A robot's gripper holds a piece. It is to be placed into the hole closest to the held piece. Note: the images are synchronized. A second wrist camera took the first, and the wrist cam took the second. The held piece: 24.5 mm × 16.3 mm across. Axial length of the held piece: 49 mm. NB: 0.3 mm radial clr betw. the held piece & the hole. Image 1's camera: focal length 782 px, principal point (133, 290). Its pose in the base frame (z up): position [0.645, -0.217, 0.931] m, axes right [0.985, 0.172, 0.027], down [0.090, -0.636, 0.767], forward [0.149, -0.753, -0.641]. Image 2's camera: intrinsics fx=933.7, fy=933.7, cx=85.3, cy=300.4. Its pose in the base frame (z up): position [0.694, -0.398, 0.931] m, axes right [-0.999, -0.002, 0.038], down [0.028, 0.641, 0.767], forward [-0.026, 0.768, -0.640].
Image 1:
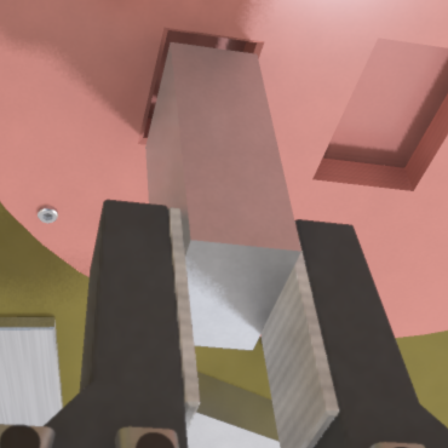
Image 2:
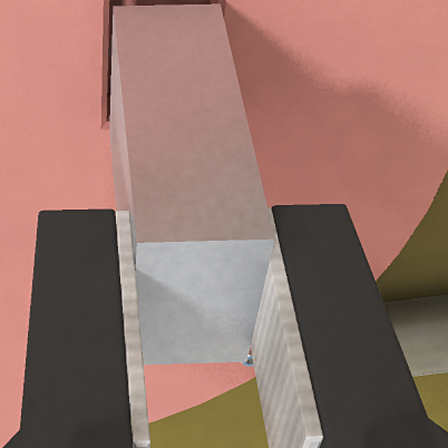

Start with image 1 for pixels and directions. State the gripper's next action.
It's lined up and straight, so push it straight in.
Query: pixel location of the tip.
(198, 103)
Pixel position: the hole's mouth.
(197, 95)
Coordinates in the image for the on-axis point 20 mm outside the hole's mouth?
(206, 163)
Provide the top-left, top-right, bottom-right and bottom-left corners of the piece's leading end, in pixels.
(170, 42), (257, 54), (222, 156), (145, 147)
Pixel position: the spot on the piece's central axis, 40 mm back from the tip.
(218, 255)
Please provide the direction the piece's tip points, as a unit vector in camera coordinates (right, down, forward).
[-0.03, -0.77, 0.64]
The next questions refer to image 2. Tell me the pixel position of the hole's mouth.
(160, 63)
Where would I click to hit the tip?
(161, 72)
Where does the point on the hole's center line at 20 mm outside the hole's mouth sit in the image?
(172, 144)
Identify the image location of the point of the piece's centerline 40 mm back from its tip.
(188, 253)
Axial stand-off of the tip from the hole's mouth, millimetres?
2.3 mm
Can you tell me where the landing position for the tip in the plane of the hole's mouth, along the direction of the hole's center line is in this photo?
(160, 63)
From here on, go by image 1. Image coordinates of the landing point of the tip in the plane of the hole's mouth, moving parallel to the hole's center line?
(197, 95)
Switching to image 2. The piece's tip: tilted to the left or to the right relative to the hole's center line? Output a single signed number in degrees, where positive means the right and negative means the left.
0.0
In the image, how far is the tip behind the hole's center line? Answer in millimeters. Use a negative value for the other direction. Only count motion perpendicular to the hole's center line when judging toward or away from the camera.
0.0
